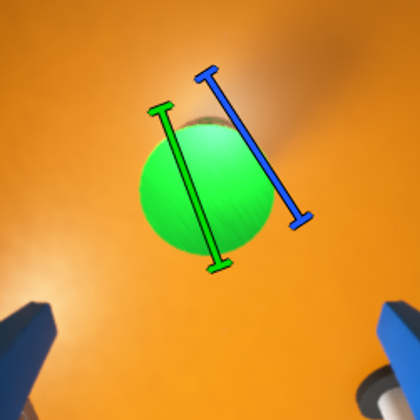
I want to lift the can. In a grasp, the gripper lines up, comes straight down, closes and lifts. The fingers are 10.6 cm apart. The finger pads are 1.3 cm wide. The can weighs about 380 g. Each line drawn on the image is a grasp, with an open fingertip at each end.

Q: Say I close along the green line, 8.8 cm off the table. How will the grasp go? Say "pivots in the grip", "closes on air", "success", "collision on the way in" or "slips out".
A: success
